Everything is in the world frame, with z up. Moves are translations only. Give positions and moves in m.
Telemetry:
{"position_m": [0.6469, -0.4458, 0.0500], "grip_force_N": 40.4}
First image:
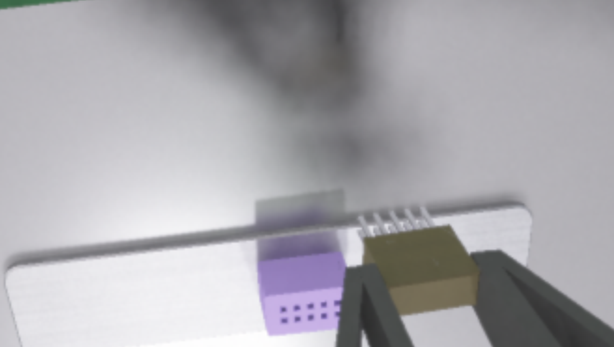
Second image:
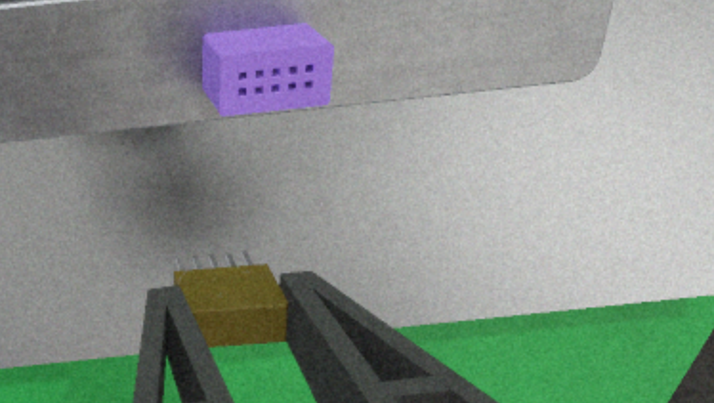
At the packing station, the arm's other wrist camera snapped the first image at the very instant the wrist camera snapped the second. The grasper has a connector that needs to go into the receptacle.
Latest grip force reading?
40.4 N
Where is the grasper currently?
[0.6469, -0.4458, 0.0500]
